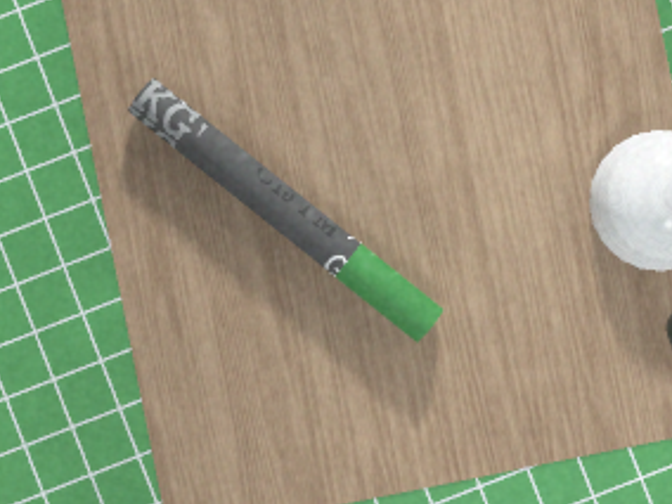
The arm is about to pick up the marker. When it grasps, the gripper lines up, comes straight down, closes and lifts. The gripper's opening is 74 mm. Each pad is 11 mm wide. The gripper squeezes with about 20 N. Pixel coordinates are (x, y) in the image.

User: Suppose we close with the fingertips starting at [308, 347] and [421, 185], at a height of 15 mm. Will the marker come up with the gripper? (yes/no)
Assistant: no
